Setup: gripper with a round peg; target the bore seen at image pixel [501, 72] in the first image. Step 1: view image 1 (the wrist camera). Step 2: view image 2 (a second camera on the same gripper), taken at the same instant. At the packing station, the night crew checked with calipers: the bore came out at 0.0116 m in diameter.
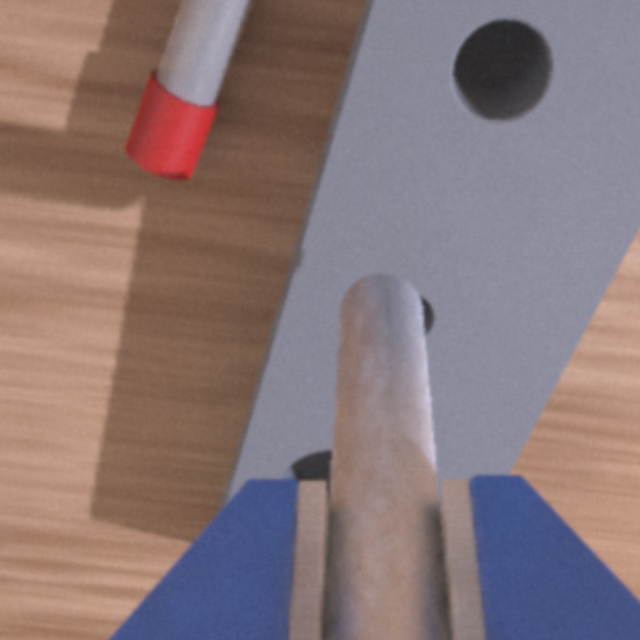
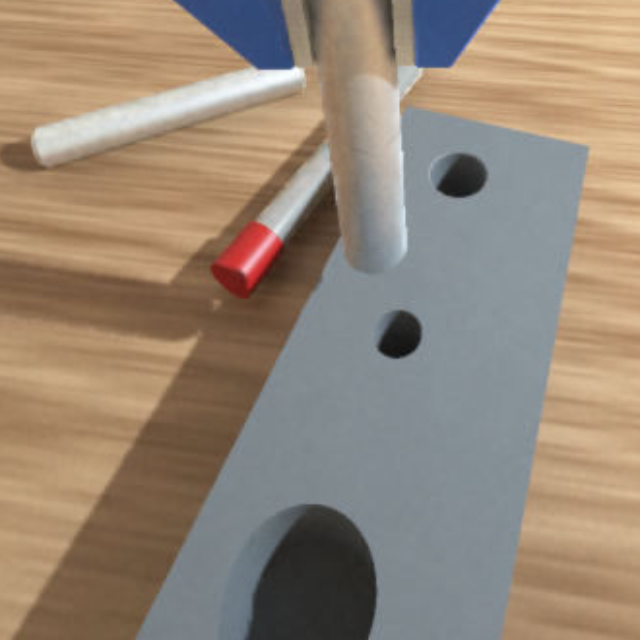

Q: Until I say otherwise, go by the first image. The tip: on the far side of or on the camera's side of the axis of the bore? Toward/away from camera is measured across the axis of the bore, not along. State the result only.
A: far side
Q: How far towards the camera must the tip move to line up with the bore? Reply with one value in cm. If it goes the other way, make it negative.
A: 2.28
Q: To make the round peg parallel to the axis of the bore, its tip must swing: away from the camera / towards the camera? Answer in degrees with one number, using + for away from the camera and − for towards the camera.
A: -0.5
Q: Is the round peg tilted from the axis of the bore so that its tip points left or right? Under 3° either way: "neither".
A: neither
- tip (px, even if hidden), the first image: [380, 306]
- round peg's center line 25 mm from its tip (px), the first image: [382, 416]
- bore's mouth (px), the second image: [458, 173]
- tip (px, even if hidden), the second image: [375, 250]
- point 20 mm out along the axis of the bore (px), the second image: [458, 103]
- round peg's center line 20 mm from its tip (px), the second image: [367, 169]
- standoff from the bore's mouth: 1.12 cm
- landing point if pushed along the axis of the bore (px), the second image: [380, 288]
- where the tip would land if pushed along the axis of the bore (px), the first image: [381, 266]
